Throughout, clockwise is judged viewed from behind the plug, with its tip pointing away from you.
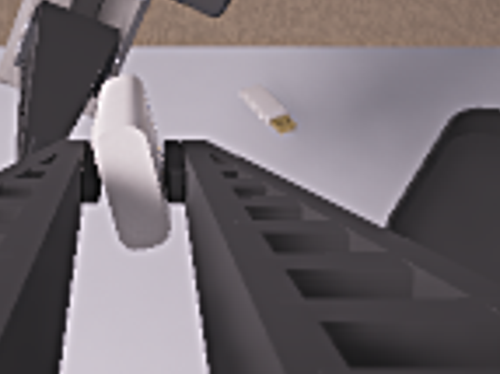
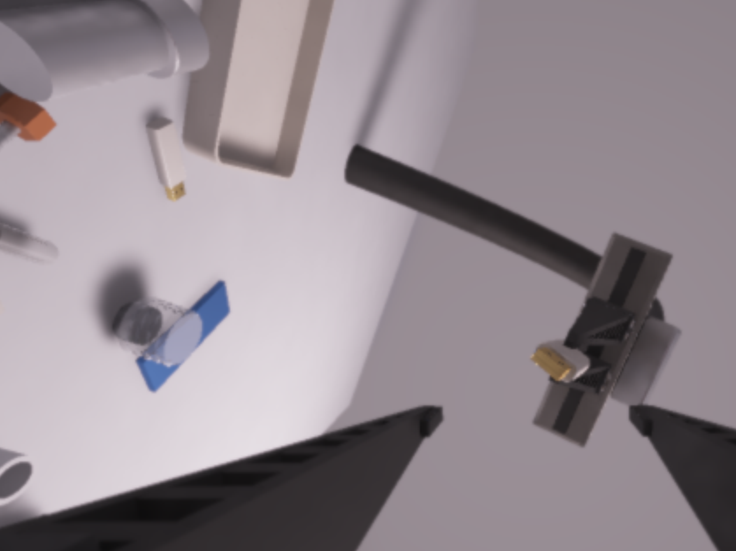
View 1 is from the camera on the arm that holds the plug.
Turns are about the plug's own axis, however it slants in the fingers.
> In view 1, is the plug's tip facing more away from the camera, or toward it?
Away
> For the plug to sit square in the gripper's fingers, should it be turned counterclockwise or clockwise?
Clockwise
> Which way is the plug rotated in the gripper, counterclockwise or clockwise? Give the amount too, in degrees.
15° counterclockwise
